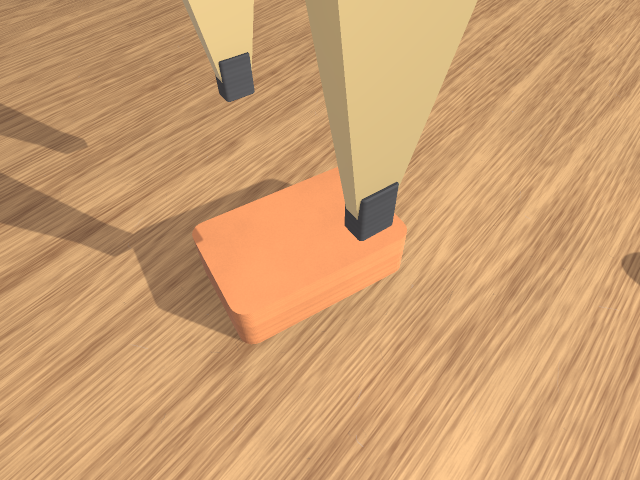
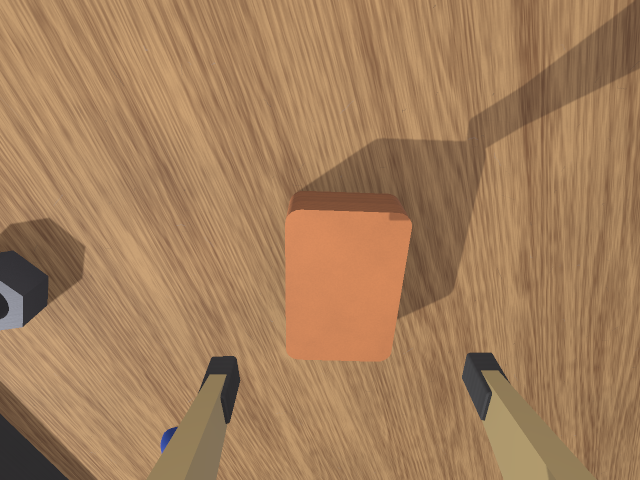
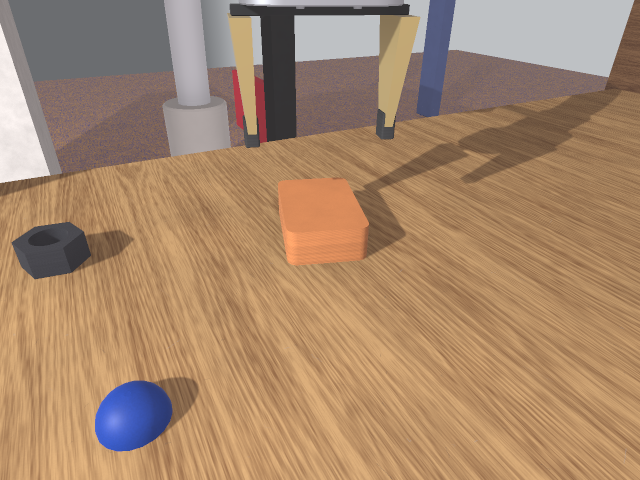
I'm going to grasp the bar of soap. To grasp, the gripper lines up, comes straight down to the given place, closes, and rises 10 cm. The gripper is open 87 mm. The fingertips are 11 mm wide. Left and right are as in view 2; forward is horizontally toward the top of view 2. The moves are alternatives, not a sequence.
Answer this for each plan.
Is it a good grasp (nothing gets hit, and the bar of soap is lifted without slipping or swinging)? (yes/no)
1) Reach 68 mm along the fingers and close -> yes
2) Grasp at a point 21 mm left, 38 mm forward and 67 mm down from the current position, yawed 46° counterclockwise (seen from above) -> no
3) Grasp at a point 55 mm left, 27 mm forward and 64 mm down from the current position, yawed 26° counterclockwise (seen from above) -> no
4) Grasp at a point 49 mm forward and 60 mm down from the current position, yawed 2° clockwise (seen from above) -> no
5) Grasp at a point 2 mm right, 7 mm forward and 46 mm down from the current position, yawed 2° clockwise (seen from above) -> no
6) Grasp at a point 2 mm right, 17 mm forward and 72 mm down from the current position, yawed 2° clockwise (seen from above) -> yes
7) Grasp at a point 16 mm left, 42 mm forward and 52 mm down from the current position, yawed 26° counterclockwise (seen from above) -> no
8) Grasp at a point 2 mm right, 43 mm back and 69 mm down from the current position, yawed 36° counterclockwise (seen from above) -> no
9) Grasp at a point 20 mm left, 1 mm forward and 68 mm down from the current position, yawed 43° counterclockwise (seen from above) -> no
